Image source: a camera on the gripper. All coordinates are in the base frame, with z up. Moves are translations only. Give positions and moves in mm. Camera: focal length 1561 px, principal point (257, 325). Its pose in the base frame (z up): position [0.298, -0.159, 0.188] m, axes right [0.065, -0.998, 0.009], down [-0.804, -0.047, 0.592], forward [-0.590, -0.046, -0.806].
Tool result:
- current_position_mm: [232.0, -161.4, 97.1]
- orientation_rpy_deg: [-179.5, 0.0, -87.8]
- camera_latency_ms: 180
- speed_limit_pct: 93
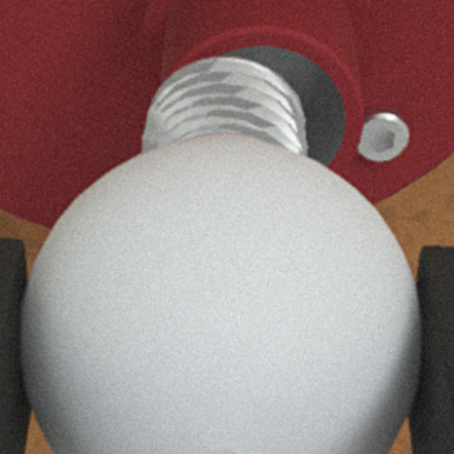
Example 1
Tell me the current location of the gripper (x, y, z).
[232.0, -161.4, 97.1]
